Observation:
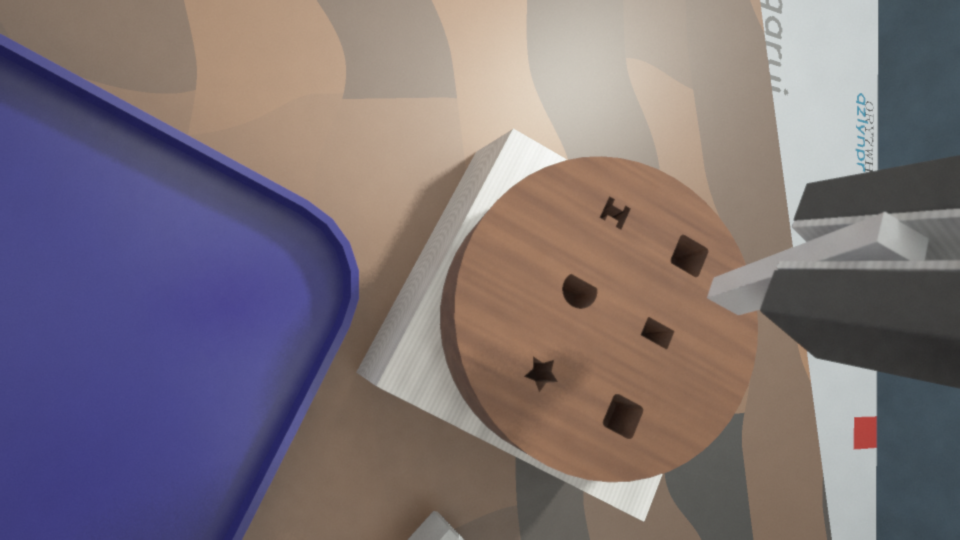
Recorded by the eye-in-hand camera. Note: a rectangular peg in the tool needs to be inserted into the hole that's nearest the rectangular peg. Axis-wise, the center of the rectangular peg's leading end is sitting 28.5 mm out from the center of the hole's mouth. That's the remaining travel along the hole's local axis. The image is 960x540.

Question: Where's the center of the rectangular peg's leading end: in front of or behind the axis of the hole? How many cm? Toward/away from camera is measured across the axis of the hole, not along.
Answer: Behind, 0.25 cm
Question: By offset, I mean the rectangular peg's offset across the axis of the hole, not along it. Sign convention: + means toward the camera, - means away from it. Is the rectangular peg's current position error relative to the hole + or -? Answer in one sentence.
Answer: The error is -.
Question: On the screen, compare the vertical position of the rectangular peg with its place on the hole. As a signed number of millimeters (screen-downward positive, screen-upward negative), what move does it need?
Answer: +7.0 mm
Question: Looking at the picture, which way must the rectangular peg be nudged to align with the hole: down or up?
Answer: Down
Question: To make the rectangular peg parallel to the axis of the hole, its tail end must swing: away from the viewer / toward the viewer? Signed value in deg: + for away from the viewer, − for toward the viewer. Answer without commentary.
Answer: -1
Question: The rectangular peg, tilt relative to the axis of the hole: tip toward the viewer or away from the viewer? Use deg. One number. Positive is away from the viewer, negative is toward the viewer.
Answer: -1
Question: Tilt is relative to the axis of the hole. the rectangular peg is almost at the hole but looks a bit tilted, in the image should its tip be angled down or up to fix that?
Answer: its tip should be angled up.
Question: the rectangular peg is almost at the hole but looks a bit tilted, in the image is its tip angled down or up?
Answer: its tip is angled down.
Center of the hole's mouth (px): (657, 333)
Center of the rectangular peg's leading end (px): (726, 296)
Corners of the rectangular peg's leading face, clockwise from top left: (714, 276), (745, 294), (738, 315), (706, 298)
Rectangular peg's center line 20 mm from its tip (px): (791, 275)
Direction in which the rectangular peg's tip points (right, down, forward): [-0.22, 0.25, 0.94]
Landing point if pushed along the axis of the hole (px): (661, 307)
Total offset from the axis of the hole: 0.74 cm
